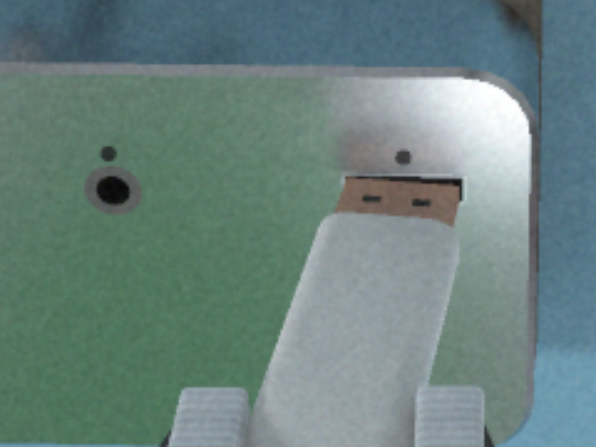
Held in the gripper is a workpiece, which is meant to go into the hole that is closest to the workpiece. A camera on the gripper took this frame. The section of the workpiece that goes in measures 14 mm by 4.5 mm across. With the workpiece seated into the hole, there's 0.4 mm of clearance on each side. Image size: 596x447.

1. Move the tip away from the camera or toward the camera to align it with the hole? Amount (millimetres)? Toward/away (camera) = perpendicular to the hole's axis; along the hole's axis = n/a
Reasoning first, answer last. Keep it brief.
Tip at (403, 195), hole at (404, 194)
Gap along the axis ≈ 1.8 mm
Pushed straight in, it lands at (404, 187)
Its miss has a component of 6.9 px toward the camera
Scale that way ≈ 6.86 px/mm
Offset = 6.9 / 6.86 = 1.0 mm
Final answer: 1.0 mm away
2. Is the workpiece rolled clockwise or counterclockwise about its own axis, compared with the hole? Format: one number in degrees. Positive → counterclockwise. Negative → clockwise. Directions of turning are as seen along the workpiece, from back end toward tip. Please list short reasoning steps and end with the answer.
Across its tip, its midline runs from (348, 191) to (459, 199)
Matched to the hole, that would run from (348, 191) to (459, 199)
So it's rolled about 0°
Final answer: 0
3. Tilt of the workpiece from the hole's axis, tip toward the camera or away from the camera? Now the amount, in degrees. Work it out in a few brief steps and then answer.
If it were straight, the workpiece would be seen about 31° from end-on
It's seen about 38° from end-on
Its back end leans 38 - 31 = 7° away from the camera, so its tip points toward the camera
Final answer: 7° toward
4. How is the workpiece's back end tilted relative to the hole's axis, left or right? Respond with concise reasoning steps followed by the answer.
Tip at (403, 195)
30 mm back along its center line: (355, 355)
If it were straight, that would be at (385, 337)
The difference has a component of 27.9 px left
At about 9.15 px/mm, that's 27.9 / 9.15 = 3.0 mm
Its back end leans asin(3.0 / 30) = 6° that way, so its tip points right
Final answer: Left
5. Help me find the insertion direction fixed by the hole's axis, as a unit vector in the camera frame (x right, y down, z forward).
[0.03, -0.49, 0.87]
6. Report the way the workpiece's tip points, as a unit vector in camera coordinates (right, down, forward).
[0.15, -0.56, 0.82]
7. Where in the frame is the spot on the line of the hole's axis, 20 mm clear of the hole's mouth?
(393, 284)
